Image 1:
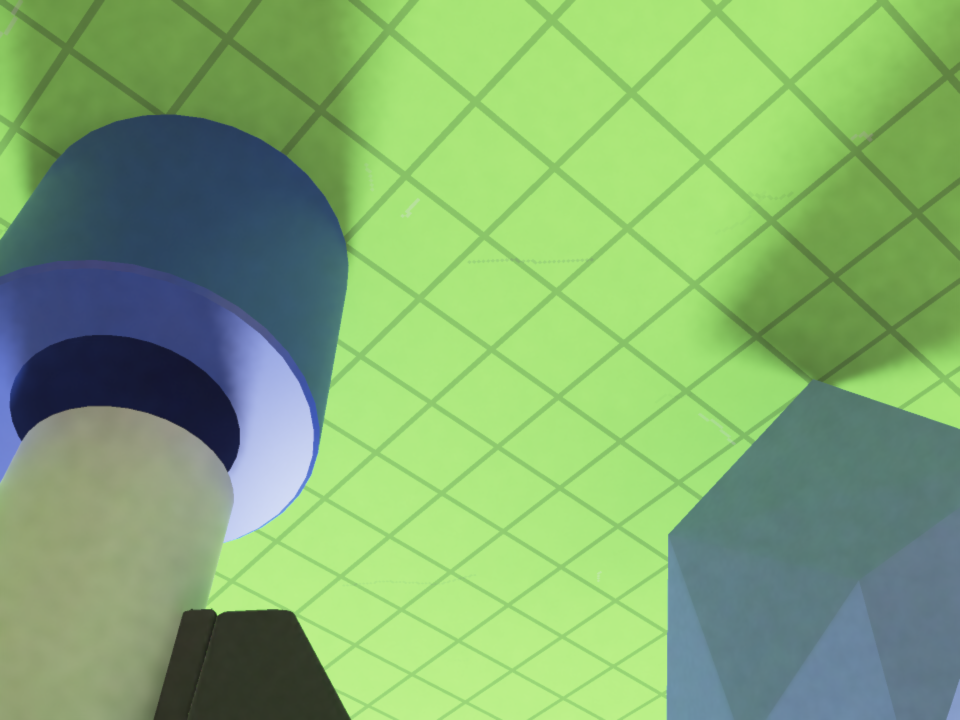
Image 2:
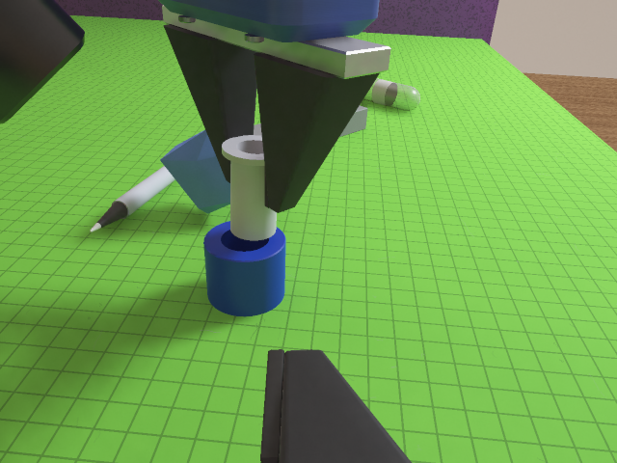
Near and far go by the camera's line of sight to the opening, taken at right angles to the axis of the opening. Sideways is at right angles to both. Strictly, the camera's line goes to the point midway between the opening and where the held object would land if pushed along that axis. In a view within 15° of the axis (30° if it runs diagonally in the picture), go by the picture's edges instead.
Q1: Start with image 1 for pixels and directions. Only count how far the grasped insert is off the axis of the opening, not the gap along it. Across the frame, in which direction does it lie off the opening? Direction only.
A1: right
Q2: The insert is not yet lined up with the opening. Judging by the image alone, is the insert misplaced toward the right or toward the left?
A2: Toward the right
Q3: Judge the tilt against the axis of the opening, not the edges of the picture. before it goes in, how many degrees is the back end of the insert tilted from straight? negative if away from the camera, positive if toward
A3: -2°
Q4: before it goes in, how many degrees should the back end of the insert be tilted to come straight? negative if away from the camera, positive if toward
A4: +2°
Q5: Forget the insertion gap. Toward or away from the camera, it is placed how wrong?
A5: Too far away from the camera
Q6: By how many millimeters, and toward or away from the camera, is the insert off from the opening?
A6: 3 mm away from the camera.
